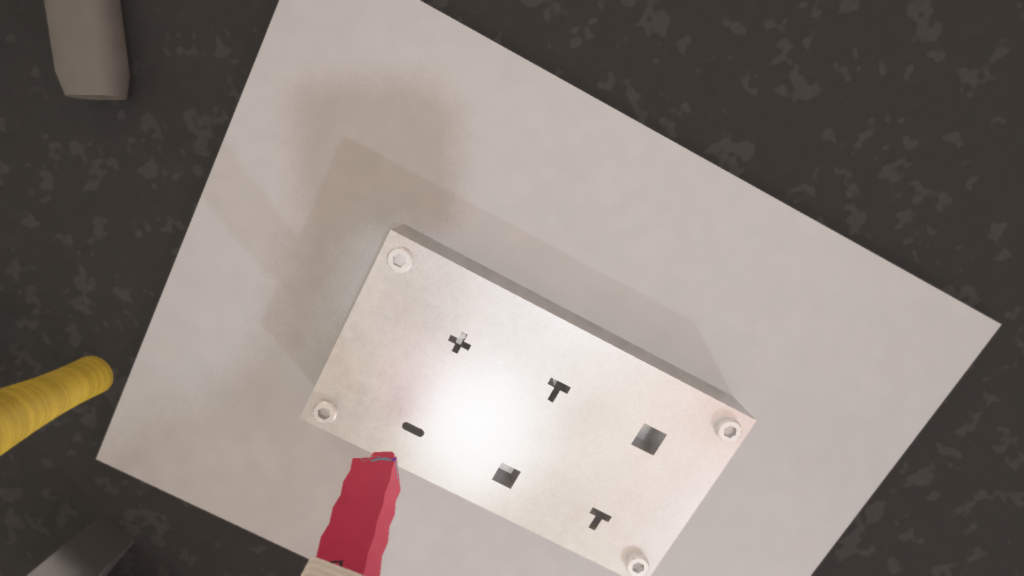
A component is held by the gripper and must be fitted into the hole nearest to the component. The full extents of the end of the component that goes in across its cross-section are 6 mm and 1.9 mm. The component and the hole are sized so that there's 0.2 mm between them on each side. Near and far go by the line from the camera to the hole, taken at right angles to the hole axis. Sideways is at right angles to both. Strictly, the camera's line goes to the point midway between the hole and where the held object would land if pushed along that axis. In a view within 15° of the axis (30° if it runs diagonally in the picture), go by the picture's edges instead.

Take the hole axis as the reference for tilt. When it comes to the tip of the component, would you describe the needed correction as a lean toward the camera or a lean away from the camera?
Away
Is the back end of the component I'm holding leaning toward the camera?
No.
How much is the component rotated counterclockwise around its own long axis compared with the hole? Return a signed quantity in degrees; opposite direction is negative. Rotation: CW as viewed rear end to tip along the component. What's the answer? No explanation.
30.1
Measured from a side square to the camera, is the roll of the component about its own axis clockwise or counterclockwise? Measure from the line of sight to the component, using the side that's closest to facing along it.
Counterclockwise
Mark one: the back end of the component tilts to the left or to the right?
right
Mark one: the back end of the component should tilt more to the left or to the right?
left
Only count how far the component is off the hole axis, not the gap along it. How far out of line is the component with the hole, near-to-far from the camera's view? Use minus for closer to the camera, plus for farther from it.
+4.5 mm
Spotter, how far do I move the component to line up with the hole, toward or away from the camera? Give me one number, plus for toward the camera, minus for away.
+4.5 mm
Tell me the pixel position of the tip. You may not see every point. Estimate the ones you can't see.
(383, 454)
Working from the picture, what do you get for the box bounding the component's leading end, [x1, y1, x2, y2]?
[371, 451, 394, 458]
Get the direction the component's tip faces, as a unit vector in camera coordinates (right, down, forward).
[-0.01, -0.32, 0.95]
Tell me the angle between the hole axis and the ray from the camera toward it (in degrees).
28.8 degrees
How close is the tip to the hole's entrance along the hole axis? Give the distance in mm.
9.3 mm
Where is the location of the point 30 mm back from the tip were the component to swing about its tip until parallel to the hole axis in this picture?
(345, 532)
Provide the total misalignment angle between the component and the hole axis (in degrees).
7.2 degrees
